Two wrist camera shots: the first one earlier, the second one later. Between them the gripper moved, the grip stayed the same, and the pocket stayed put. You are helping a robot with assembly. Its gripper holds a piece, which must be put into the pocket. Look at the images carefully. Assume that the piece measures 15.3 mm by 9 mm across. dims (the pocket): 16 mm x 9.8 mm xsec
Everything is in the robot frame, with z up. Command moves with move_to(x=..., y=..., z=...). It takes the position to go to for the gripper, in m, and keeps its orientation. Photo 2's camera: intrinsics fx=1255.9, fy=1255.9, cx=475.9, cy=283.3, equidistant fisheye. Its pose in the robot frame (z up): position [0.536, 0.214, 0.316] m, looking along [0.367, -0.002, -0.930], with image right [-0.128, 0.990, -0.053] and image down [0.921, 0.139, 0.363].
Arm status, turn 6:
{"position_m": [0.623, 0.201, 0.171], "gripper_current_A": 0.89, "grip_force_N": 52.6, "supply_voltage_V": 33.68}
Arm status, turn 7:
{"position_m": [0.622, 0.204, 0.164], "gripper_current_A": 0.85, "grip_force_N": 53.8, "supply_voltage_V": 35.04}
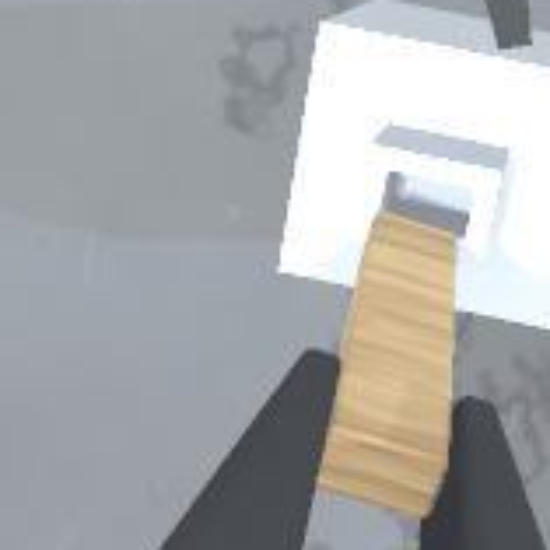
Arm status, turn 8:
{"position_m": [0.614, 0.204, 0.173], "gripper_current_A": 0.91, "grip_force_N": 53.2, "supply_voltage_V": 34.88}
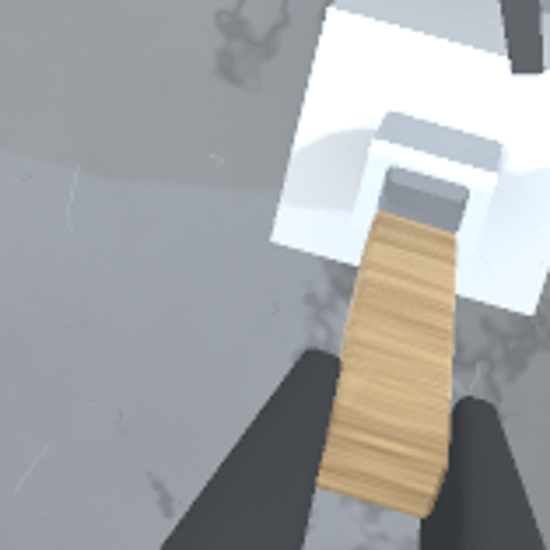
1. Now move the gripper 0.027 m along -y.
move_to(x=0.614, y=0.177, z=0.173)

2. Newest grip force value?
53.2 N
